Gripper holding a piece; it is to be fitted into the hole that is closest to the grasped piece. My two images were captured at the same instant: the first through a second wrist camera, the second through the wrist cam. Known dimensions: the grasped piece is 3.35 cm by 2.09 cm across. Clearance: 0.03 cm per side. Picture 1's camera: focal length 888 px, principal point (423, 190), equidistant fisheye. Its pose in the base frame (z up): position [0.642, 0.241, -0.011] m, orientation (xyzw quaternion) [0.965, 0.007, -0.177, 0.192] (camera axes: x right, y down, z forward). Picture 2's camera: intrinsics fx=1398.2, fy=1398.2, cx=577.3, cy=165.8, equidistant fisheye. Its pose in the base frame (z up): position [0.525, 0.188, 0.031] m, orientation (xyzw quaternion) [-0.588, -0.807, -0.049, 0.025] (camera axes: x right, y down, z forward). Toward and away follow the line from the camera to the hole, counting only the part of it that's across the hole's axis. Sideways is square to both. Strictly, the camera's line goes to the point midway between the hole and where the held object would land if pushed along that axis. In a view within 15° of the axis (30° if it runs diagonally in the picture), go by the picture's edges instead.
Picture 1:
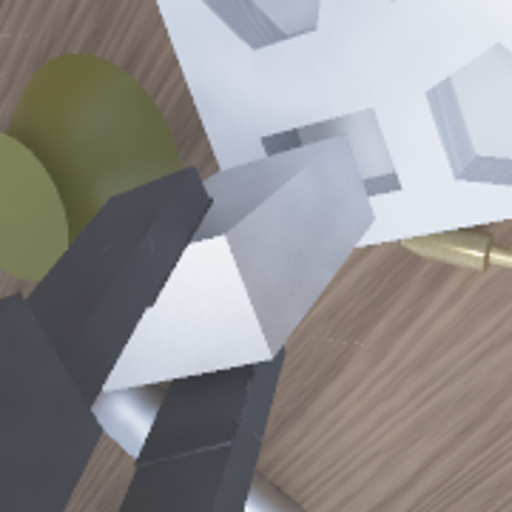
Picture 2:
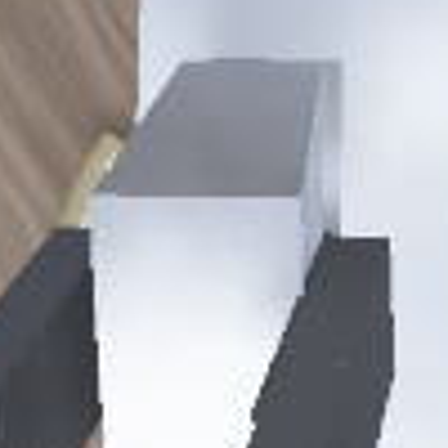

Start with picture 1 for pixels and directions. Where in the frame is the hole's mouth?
(329, 163)
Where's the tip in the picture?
(295, 195)
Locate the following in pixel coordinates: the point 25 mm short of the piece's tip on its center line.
(258, 228)
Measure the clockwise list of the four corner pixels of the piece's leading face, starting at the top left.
(218, 171), (346, 133), (375, 219), (248, 252)
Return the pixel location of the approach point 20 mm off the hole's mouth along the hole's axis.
(291, 192)
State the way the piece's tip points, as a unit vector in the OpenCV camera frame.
[0.17, -0.27, 0.95]
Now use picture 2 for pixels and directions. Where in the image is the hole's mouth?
(275, 164)
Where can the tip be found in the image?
(253, 170)
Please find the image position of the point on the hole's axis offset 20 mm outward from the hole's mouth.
(259, 171)
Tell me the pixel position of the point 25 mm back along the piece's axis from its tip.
(239, 219)
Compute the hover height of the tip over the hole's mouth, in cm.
1.90
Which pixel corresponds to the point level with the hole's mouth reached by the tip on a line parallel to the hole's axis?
(269, 164)
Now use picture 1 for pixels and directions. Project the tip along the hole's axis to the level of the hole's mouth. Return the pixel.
(330, 166)
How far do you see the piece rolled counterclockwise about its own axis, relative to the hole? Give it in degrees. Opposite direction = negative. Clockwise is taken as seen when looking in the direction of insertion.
0
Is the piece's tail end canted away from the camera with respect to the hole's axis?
No
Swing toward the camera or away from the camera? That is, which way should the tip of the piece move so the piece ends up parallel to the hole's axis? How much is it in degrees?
12 degrees toward
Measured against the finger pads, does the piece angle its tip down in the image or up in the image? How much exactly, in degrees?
9 degrees down
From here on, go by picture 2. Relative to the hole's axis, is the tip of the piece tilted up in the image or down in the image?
Up
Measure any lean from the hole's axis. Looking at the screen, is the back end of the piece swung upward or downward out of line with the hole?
downward
